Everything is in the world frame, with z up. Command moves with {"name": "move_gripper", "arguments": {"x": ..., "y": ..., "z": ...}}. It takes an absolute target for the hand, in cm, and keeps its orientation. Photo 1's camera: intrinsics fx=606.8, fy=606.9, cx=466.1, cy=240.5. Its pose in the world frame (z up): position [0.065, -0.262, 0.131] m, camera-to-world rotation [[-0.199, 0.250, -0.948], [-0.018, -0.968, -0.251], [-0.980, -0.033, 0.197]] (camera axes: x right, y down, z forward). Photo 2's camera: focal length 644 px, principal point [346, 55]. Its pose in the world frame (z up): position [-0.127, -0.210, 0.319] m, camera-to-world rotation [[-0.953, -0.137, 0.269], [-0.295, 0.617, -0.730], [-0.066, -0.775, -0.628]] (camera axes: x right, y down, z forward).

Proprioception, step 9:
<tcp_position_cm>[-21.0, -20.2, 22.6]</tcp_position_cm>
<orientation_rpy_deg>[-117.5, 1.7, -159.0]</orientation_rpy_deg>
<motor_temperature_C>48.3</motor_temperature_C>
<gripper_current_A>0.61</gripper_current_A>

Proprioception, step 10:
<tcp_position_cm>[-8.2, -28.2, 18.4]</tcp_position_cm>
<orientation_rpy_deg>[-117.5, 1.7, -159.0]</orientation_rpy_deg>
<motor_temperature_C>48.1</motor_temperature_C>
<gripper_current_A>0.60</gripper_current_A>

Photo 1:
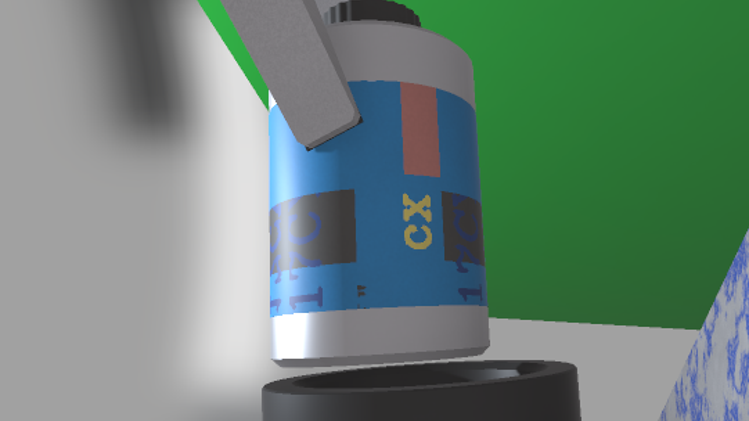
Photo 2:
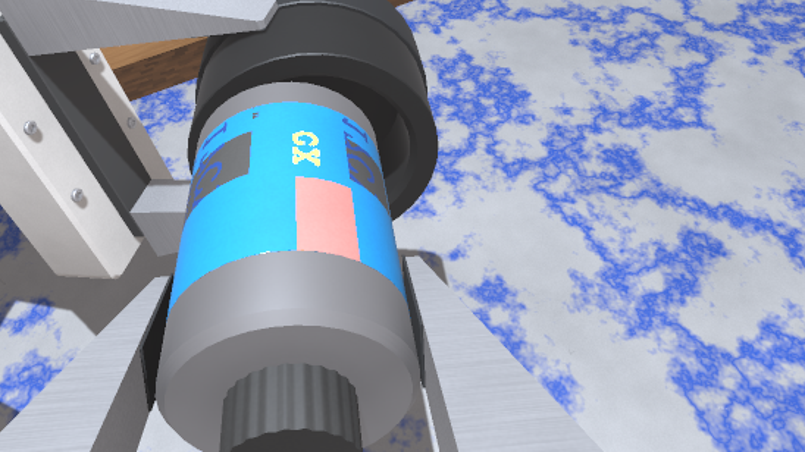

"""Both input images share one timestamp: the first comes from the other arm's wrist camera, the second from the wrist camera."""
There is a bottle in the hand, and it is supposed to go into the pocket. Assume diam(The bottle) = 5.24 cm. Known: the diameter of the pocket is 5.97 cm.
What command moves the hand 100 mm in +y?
{"name": "move_gripper", "arguments": {"x": -8.2, "y": -18.2, "z": 18.4}}
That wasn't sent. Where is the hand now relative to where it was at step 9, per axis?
[12.8, -8.0, -4.2]
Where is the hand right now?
[-8.2, -28.2, 18.4]
